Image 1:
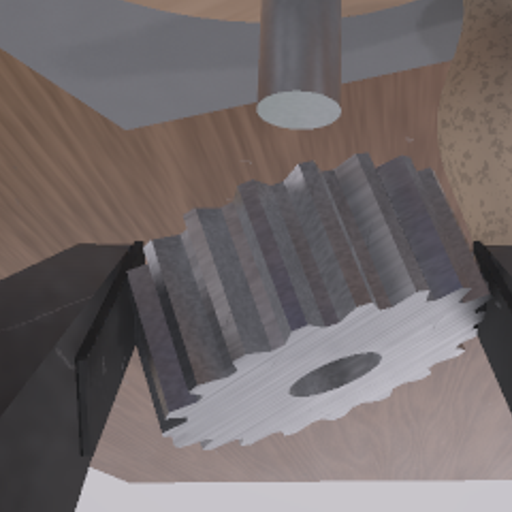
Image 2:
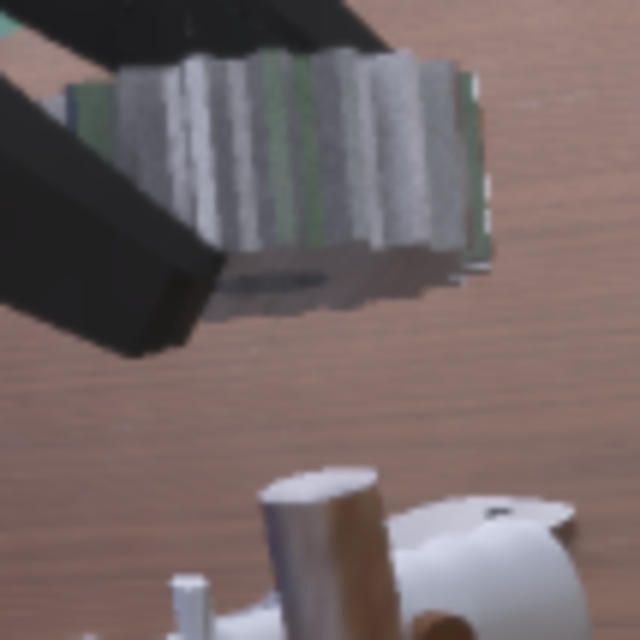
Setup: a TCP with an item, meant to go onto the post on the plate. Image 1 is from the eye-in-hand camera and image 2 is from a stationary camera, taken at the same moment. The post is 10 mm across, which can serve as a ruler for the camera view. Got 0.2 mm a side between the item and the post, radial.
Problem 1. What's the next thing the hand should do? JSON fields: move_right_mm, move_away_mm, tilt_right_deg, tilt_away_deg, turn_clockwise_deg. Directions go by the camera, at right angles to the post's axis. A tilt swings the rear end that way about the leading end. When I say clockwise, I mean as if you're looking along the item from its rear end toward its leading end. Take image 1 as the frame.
{"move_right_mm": 1.0, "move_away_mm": 0.7, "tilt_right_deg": -21, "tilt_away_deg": 6, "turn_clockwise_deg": 0}
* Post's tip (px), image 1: (298, 110)
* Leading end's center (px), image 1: (287, 248)
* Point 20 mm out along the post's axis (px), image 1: (295, 272)
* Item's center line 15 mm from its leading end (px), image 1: (334, 371)
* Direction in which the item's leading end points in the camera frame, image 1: [-0.36, -0.83, 0.42]
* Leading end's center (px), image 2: (267, 283)
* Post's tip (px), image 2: (318, 485)
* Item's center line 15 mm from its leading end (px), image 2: (252, 102)
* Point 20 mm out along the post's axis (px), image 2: (275, 250)
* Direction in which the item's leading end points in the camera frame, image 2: [0.09, 0.99, -0.08]
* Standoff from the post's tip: 17.5 mm
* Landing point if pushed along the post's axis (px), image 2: (305, 489)
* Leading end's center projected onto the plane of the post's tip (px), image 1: (290, 108)
